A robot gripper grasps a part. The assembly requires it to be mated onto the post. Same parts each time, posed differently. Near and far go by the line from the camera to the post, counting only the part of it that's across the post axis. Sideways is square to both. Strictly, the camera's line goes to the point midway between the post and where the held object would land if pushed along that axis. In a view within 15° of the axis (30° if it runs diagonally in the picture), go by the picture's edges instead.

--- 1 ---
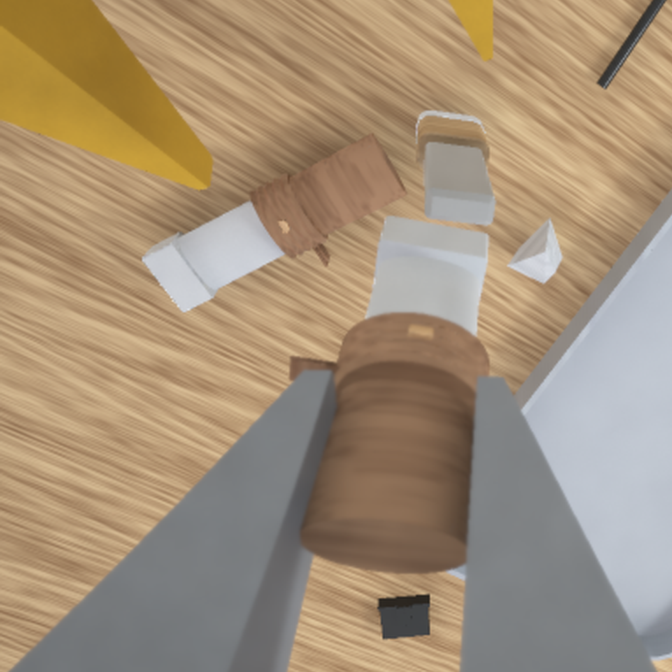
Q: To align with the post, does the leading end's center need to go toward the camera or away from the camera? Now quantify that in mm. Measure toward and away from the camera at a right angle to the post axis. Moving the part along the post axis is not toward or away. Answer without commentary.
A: Toward, 2 mm

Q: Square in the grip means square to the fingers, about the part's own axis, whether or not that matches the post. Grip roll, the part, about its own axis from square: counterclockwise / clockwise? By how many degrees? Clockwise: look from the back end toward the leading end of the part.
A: Clockwise, 8°

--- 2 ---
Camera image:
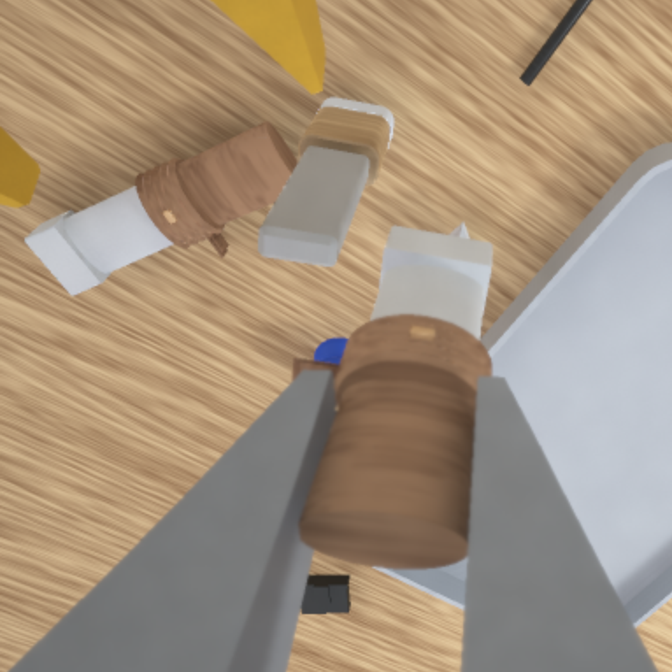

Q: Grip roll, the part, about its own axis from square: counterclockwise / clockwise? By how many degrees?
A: Clockwise, 8°

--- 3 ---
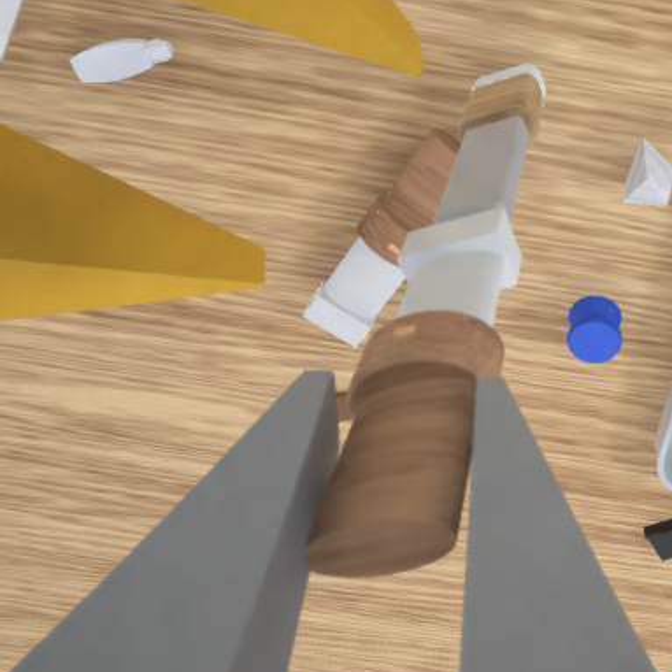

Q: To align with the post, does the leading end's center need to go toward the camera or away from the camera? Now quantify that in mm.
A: 0 mm

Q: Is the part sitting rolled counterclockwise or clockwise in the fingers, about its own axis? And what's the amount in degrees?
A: Counterclockwise, 22°

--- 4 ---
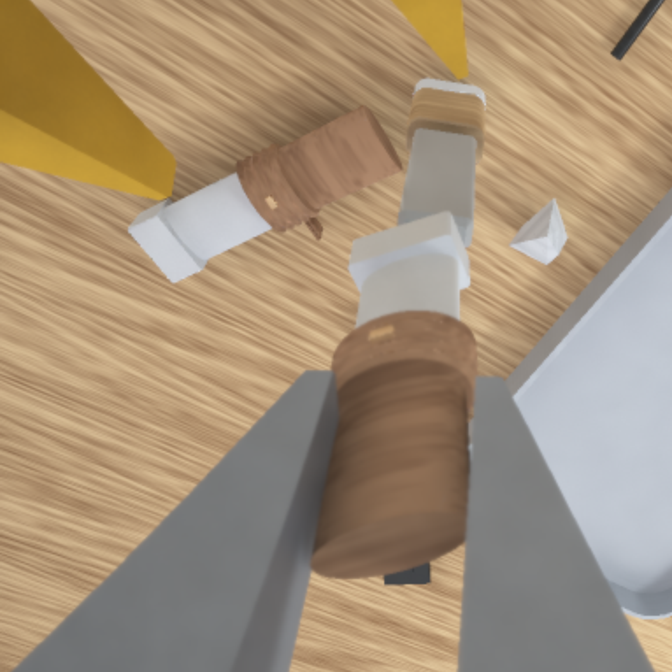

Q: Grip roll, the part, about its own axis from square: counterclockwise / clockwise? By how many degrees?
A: Counterclockwise, 20°

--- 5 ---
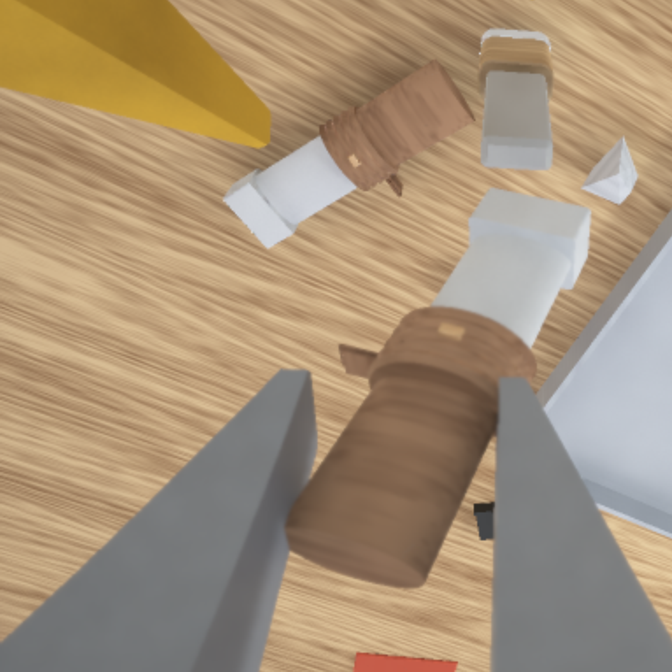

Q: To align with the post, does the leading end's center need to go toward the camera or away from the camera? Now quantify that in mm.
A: Toward, 3 mm

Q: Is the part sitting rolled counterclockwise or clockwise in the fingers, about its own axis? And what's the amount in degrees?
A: Counterclockwise, 3°
